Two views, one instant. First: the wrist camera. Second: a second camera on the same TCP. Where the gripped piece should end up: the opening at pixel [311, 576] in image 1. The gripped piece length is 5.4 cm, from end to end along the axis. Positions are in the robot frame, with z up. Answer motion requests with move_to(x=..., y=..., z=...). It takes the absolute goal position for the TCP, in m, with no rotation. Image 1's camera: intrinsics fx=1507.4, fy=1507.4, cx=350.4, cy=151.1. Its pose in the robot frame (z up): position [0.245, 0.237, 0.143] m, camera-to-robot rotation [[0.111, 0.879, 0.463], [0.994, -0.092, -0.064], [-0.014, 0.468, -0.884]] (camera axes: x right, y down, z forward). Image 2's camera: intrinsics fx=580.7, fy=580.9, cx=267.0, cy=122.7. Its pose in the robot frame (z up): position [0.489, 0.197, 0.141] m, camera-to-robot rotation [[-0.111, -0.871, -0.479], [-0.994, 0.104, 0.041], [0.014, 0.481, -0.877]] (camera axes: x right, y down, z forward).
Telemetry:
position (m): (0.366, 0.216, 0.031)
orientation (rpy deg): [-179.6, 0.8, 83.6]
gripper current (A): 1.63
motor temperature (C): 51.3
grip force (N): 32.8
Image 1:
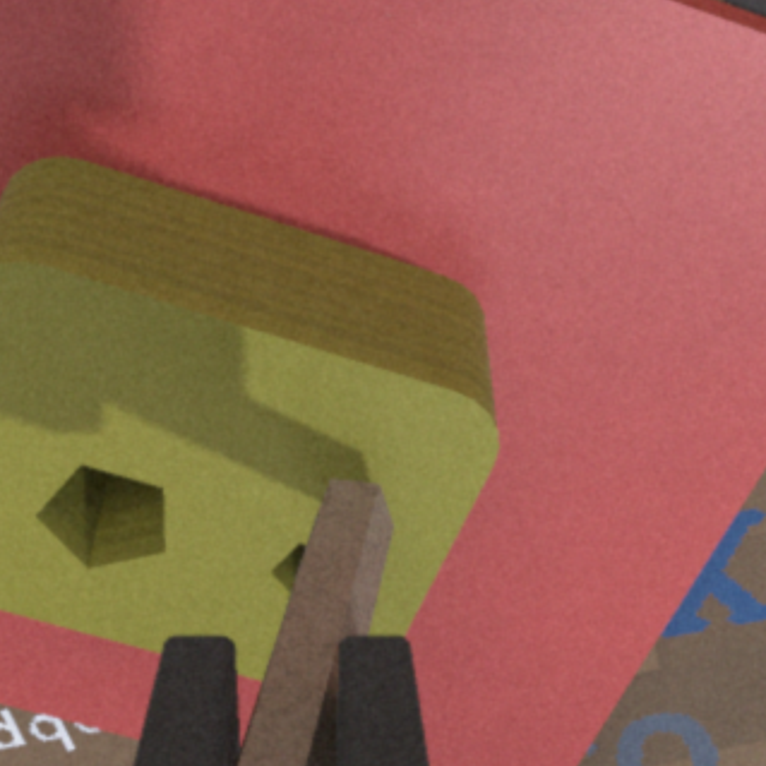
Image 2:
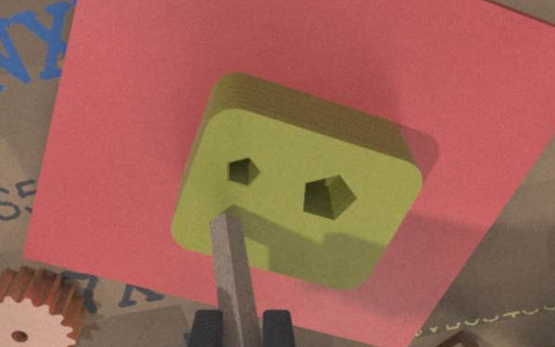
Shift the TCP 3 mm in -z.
move_to(x=0.366, y=0.216, z=0.028)

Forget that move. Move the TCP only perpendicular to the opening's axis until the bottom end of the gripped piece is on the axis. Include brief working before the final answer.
Now at (0.366, 0.216, 0.031)
Move by (0.015, -0.008, 0.000)
x: 0.366 + 0.015 = 0.381
y: 0.216 - 0.008 = 0.208
z: 0.031 + 0.000 = 0.031
Final answer: move_to(x=0.381, y=0.208, z=0.031)
